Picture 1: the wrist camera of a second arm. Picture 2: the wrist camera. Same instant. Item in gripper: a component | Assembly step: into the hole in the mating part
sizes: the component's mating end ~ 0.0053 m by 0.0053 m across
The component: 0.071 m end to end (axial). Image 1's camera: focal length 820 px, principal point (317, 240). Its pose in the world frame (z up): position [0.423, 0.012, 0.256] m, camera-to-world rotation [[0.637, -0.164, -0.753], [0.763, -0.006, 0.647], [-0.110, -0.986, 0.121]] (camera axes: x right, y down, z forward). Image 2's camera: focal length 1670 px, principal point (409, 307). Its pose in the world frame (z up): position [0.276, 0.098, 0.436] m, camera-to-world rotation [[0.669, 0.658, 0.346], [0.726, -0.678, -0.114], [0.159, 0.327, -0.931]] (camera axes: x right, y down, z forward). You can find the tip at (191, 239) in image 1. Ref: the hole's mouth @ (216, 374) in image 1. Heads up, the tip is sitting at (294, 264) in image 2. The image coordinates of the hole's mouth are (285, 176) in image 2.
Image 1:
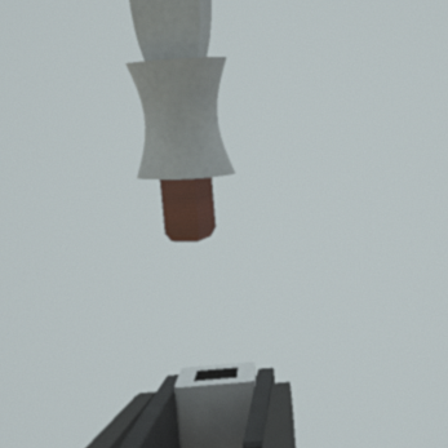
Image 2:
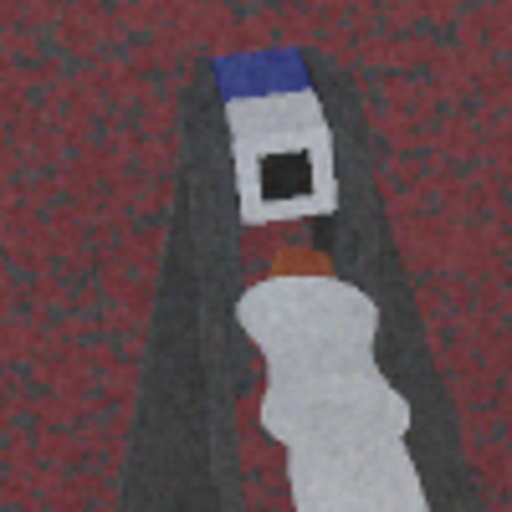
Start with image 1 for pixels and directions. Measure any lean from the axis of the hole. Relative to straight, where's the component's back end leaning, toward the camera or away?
It's leaning toward the camera.

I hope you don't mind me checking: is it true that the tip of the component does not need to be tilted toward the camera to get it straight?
No

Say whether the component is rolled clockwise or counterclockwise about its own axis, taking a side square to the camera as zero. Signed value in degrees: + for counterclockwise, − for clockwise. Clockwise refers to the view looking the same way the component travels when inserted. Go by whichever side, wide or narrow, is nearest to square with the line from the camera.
-28

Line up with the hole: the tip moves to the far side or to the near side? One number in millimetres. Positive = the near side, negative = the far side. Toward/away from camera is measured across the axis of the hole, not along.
0.3

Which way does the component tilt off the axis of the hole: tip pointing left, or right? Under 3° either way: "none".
none

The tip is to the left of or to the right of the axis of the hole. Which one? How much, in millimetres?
Left, 1.9 mm

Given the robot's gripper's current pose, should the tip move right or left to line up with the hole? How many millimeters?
Right, 1.9 mm

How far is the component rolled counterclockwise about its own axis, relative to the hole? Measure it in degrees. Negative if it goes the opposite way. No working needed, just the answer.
-23

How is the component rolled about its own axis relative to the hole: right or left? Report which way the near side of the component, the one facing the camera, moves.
Left

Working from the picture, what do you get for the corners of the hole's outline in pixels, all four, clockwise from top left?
(196, 370), (238, 367), (237, 377), (193, 381)

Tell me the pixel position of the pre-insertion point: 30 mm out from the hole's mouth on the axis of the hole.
(199, 163)

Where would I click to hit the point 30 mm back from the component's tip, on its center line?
(172, 18)

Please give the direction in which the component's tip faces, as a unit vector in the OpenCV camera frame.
[0.06, 0.98, 0.18]

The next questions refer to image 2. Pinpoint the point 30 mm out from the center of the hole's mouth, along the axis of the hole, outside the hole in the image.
(329, 315)

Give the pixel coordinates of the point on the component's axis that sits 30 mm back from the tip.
(347, 454)

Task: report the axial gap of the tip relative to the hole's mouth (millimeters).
19.6 mm

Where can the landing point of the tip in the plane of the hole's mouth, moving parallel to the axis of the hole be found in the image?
(268, 177)

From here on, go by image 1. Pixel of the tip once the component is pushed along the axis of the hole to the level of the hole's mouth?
(202, 375)

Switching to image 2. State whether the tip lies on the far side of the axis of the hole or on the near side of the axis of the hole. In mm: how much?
Near side, 0.5 mm
